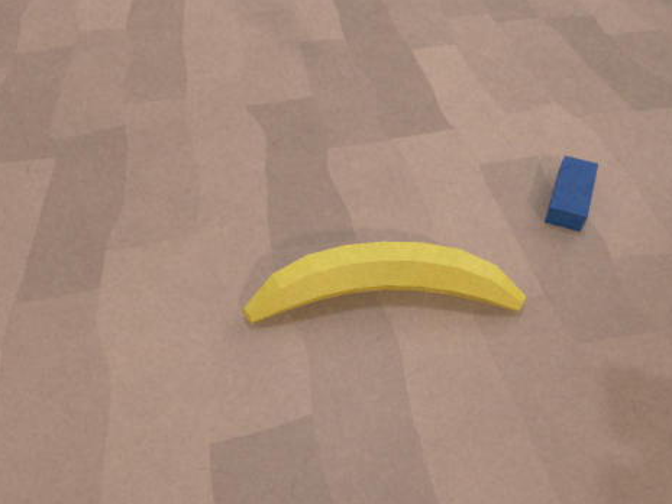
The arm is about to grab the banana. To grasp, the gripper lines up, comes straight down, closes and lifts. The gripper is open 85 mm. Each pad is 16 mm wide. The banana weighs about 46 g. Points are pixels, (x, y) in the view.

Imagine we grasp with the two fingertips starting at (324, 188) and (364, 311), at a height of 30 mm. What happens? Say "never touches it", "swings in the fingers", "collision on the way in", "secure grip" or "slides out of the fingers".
never touches it
